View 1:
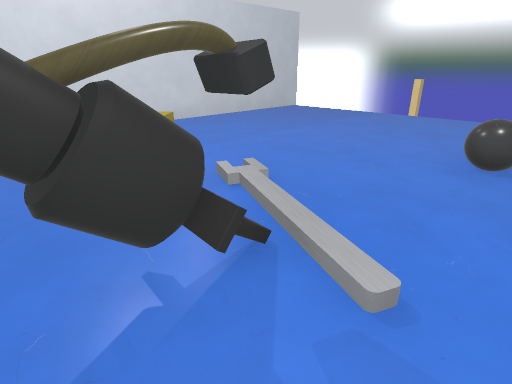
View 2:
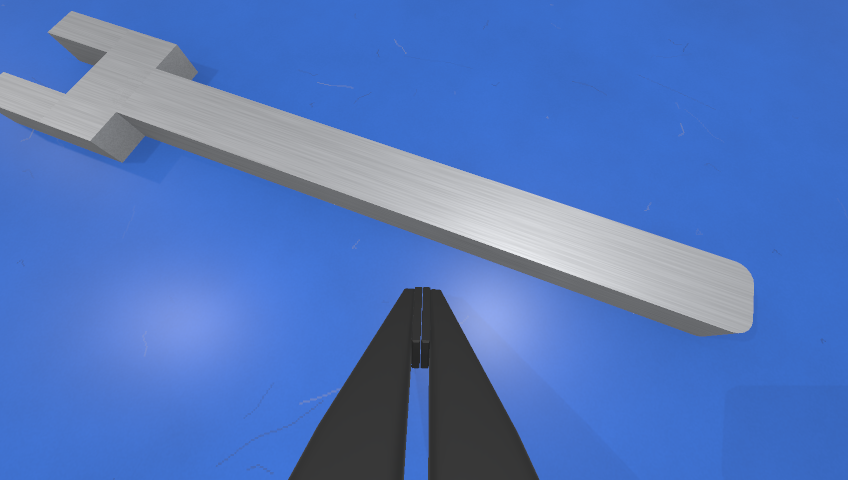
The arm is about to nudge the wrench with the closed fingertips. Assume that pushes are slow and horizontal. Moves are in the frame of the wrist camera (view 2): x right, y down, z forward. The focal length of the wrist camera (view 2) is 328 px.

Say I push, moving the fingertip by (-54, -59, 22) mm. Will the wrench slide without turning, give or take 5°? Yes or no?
Yes

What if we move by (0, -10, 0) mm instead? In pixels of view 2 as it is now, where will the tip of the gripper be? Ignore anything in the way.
(422, 269)

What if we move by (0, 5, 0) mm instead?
(422, 315)
